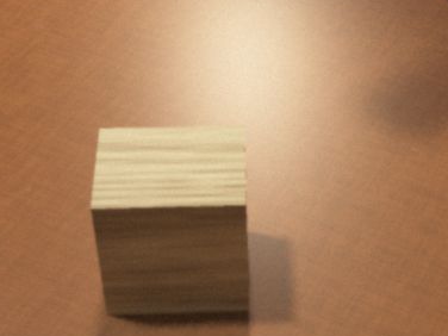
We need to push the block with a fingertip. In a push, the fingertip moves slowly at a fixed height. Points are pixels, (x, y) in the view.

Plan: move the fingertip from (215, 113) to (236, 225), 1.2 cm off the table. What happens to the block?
It slides, and turns clockwise by about 50° (seen from above).
